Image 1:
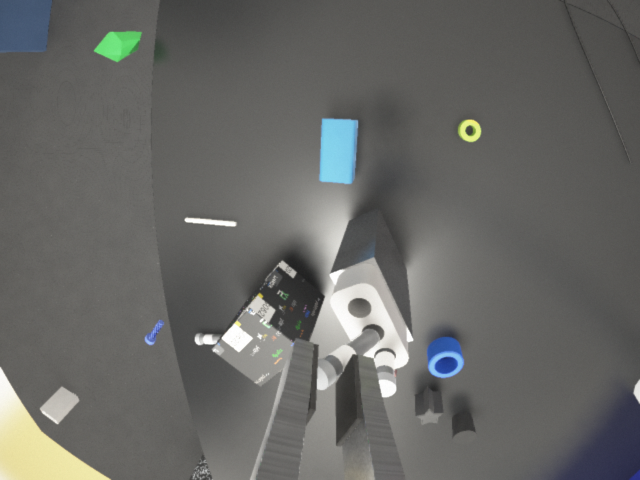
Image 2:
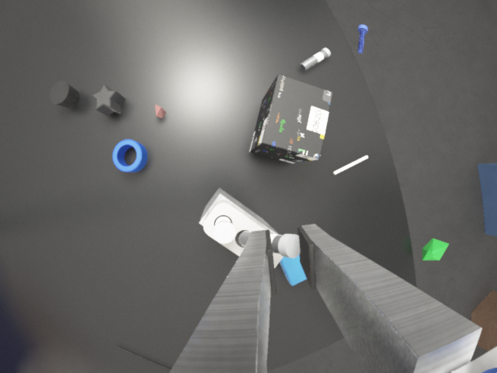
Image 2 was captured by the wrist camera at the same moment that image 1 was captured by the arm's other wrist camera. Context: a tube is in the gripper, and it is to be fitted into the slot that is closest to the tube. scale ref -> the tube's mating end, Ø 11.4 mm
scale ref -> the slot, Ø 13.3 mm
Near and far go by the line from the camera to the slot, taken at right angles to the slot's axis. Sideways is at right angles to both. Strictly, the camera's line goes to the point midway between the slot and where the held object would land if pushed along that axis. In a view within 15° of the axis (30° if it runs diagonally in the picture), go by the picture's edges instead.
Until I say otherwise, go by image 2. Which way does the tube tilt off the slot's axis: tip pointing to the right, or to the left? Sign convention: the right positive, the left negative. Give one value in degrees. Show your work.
Tip at (244, 238)
30 mm back along its center line: (272, 243)
If it were straight, that would be at (250, 250)
The difference has a component of 24.1 px to the right
At about 1.64 px/mm, that's 24.1 / 1.64 = 14.7 mm
Its back end leans asin(14.7 / 30) = 29° that way, so its tip points to the left
=> -29

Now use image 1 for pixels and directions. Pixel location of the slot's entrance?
(372, 333)

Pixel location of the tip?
(372, 337)

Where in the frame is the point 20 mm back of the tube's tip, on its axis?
(351, 352)

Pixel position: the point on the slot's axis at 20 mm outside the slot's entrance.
(370, 356)

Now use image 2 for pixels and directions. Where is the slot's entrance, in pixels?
(244, 238)

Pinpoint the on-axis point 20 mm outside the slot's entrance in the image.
(247, 246)

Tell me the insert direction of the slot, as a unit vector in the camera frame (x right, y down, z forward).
[-0.12, -0.05, 0.99]

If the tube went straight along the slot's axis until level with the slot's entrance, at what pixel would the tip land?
(244, 237)

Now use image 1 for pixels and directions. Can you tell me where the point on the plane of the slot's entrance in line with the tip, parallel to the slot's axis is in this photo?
(372, 334)

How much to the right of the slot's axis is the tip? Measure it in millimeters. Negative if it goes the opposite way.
-0.3
